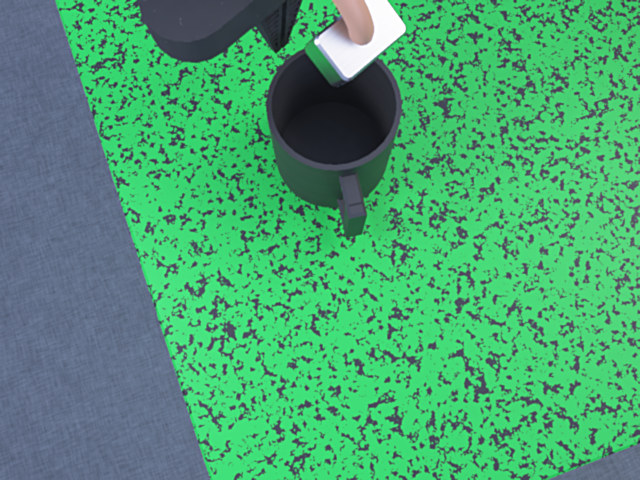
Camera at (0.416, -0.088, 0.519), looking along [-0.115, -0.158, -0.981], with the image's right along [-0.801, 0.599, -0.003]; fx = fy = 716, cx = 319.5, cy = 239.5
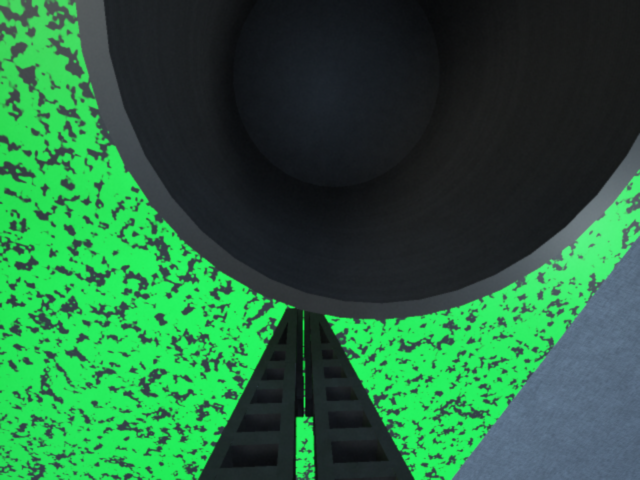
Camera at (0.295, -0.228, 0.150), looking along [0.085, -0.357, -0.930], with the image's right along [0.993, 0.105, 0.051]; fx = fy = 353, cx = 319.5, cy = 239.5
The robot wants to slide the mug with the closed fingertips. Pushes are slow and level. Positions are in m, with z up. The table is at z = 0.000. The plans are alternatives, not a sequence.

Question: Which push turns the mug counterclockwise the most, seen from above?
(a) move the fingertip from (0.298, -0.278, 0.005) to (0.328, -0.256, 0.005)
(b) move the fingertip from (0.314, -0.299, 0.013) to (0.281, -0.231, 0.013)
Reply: (a)

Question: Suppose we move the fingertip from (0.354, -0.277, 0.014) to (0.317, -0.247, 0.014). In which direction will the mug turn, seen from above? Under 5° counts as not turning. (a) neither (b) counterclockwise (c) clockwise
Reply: c

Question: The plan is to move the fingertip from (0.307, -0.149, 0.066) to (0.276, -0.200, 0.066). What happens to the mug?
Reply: It slides, and turns counterclockwise by about 25° (seen from above).
